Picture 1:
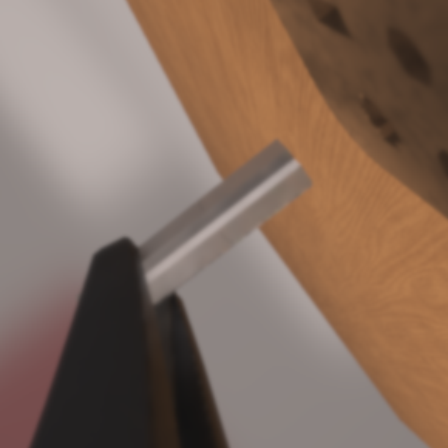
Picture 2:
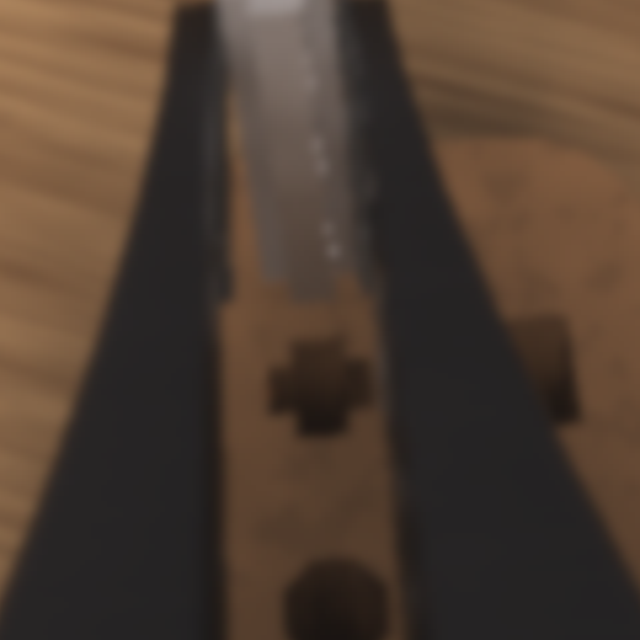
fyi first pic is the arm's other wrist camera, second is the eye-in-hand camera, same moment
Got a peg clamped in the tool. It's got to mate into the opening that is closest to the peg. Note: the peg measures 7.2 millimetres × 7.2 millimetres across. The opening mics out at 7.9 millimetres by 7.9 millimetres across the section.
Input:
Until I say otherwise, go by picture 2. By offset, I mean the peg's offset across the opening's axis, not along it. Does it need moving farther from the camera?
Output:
No.
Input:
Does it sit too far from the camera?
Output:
Yes.
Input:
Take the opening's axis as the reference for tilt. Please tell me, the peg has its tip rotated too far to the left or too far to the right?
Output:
Too far to the right.
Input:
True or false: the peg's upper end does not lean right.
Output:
true
